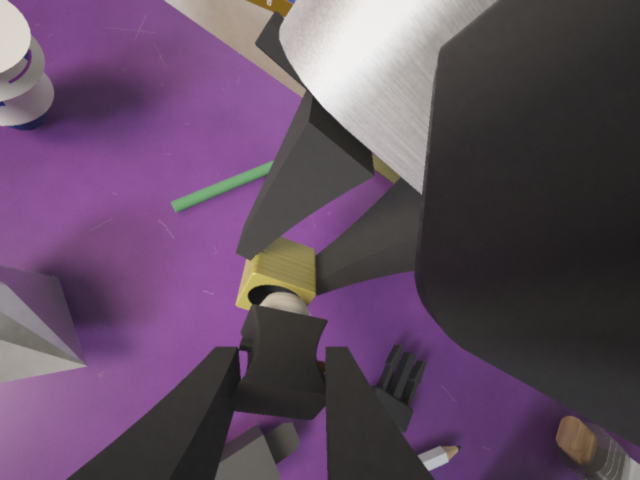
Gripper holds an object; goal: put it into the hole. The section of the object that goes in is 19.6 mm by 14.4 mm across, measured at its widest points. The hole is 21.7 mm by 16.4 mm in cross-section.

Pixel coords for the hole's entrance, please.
(275, 300)
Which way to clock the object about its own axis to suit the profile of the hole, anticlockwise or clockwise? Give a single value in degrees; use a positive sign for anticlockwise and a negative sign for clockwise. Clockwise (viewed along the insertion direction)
-6
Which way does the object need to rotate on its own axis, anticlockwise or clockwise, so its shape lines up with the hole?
clockwise
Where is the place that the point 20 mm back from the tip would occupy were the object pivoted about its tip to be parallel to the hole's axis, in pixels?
(281, 348)
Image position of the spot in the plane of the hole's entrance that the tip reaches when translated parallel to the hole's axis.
(285, 300)
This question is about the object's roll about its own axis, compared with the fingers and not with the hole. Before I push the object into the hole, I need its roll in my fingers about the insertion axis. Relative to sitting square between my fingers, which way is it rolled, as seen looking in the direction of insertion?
Clockwise
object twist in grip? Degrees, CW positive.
+21°
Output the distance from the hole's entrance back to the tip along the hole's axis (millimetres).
1.1
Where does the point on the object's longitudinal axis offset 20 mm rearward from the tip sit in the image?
(282, 349)
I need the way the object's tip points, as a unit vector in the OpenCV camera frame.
[-0.04, -0.64, 0.77]
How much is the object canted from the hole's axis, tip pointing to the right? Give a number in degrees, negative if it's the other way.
-1
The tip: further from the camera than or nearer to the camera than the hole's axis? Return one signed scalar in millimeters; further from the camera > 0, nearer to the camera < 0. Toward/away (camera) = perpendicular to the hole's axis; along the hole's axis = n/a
-0.7
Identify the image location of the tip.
(285, 302)
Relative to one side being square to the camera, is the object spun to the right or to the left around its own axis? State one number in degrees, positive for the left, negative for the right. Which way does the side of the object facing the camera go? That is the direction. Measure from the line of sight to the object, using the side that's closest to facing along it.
-16
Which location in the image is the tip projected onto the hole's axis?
(275, 302)
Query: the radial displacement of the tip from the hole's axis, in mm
3.8
